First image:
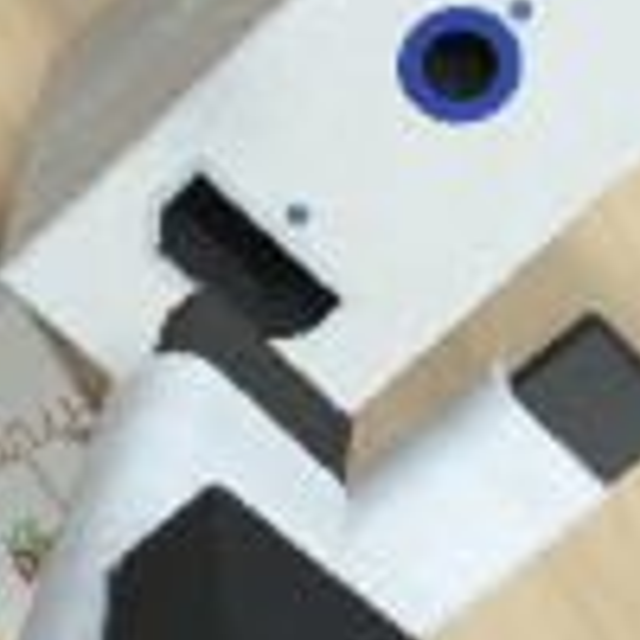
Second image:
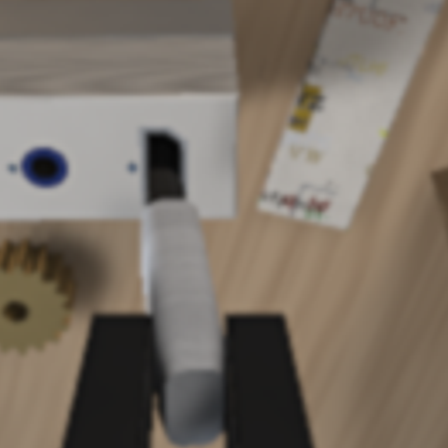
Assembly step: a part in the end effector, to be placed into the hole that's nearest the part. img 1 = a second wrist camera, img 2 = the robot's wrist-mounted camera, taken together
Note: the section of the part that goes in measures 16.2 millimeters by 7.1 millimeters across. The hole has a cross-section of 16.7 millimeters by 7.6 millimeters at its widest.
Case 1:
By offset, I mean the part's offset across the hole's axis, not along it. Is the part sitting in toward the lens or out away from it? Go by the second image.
in
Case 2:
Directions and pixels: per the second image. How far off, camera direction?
2 mm too close to the camera.
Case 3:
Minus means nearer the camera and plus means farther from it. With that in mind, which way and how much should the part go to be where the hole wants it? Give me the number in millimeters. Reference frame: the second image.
+2 mm
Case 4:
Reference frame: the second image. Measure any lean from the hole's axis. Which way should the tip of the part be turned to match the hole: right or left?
Right
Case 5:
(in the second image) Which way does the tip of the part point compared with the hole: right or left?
Left
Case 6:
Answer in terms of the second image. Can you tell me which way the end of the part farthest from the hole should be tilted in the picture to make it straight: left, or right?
Left
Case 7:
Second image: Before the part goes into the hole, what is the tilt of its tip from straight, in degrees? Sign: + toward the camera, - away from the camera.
+2.0°
